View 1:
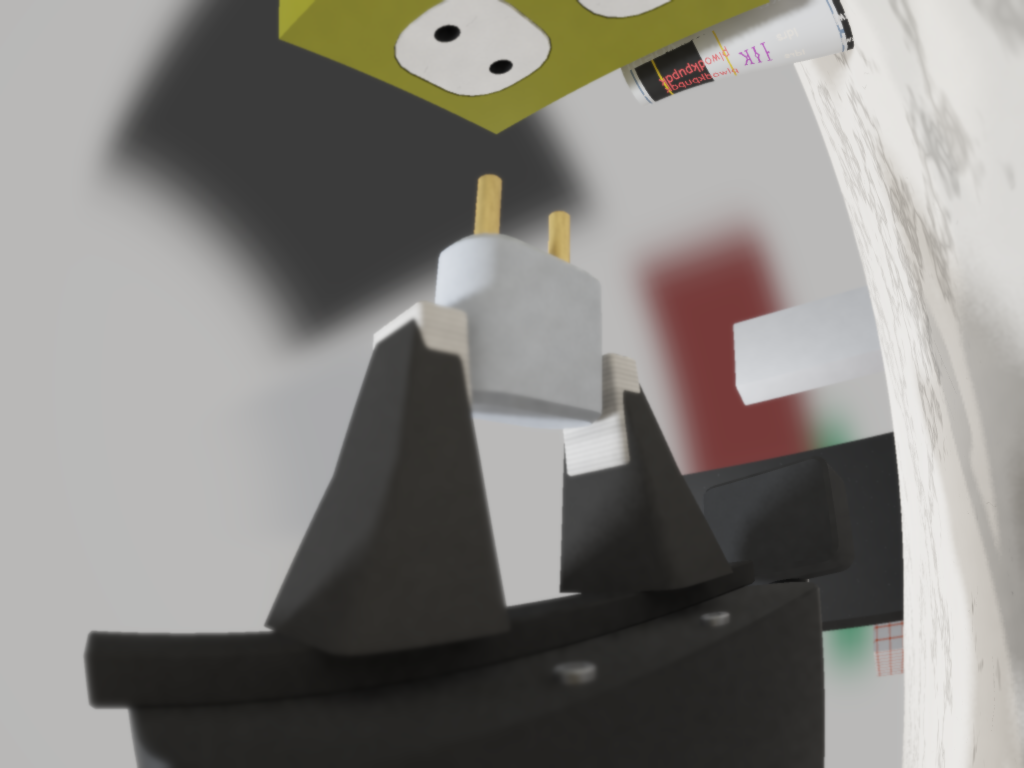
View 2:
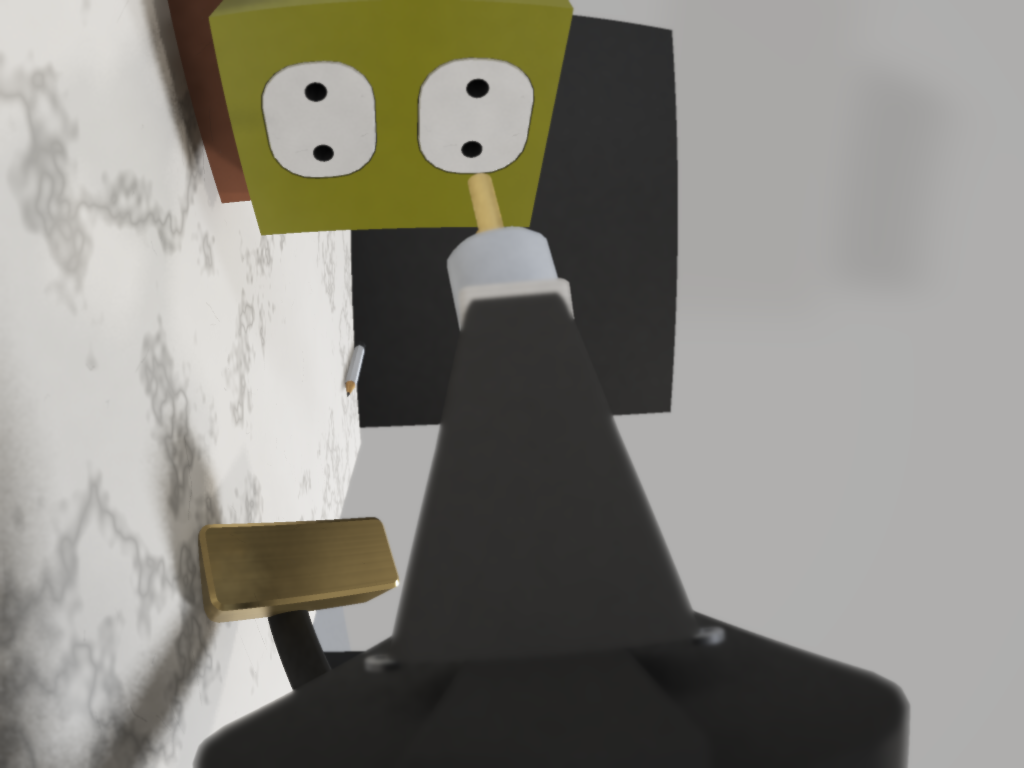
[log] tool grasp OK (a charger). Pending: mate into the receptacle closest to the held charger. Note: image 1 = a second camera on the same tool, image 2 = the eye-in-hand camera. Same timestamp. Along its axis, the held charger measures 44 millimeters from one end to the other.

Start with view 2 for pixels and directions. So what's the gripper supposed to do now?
Tilt the charger's tail end 5 degrees left and 15 degrees towards the camera, pivoting on its leading end. Roll it 11 degrees clockwise, as seen from its tail end. Shift the charger 0.7 mm right and 3.4 mm away from the camera. Then push it straight in.

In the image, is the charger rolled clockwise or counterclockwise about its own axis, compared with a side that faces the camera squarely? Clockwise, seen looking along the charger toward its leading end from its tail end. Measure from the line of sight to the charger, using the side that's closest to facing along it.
clockwise
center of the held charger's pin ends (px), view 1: (526, 197)
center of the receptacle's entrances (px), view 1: (475, 50)
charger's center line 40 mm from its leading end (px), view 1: (519, 396)
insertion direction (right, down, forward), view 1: [-0.21, -0.97, 0.10]
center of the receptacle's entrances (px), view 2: (474, 119)
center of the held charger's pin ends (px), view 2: (482, 206)
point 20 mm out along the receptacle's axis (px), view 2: (480, 165)
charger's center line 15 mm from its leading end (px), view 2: (497, 270)
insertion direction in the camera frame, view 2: [-0.12, -0.86, 0.50]
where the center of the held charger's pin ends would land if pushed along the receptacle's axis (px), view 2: (470, 109)
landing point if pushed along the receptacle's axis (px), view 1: (489, 53)

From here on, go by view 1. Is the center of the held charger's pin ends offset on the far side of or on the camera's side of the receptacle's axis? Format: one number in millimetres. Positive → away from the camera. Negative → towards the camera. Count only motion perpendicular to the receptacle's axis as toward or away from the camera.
2.1

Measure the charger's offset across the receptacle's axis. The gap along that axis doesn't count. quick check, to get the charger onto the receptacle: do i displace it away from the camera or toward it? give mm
toward the camera, 2.1 mm
